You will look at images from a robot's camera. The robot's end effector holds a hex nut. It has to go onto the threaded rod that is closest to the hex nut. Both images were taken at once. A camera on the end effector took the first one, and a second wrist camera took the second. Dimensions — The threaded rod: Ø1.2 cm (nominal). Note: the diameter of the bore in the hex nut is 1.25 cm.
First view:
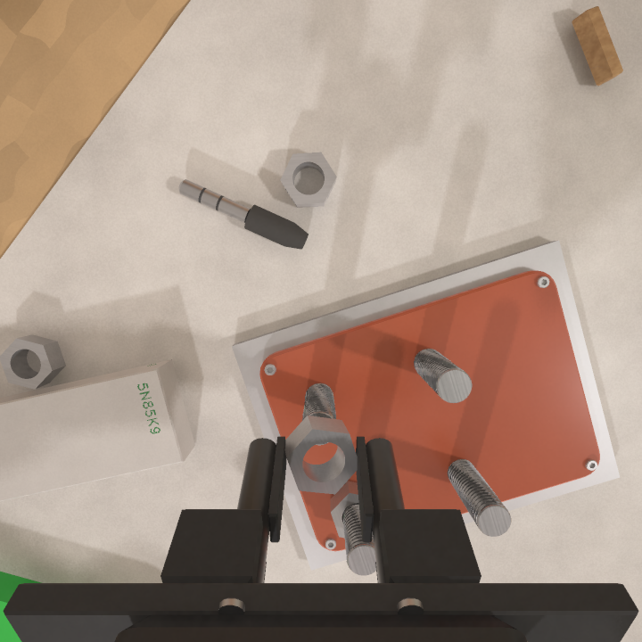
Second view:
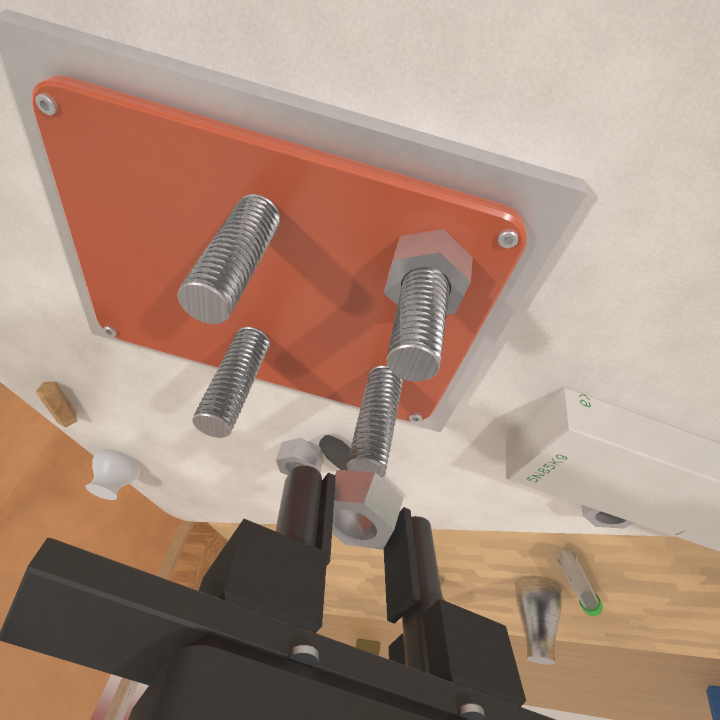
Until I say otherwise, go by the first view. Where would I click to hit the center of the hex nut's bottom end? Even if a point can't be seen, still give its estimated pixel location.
[318, 446]
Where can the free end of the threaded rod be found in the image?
[319, 428]
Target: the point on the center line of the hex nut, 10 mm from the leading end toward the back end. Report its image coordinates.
[323, 462]
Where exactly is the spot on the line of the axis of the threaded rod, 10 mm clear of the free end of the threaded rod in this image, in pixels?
[319, 440]
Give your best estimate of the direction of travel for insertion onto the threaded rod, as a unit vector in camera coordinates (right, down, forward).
[0.00, -0.12, 0.99]
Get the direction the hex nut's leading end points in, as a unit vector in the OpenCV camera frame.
[-0.18, -0.19, 0.97]
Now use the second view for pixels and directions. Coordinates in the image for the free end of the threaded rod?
[365, 470]
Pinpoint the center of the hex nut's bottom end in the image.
[365, 493]
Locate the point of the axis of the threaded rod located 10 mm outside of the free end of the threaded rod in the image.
[359, 502]
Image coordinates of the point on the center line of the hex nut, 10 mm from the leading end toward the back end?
[354, 524]
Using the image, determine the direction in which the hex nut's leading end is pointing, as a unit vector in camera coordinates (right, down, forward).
[0.31, -0.60, 0.74]
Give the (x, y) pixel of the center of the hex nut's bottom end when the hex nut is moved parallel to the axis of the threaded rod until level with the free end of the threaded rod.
[371, 467]
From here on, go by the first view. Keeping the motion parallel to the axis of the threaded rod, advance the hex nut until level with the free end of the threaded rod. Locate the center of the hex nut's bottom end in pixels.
[318, 436]
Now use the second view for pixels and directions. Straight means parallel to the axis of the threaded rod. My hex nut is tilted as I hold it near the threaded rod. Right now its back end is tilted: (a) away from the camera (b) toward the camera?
b
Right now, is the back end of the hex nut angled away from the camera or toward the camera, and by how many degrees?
Toward the camera, 8 degrees
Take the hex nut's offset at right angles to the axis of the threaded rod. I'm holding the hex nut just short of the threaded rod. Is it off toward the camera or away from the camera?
It's off toward the camera.
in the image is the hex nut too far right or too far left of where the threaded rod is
too far right
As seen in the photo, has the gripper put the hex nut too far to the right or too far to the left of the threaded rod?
It has put it too far to the right.
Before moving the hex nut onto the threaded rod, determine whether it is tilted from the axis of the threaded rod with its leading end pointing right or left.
Right
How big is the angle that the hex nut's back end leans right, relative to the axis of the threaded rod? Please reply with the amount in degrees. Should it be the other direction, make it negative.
-8
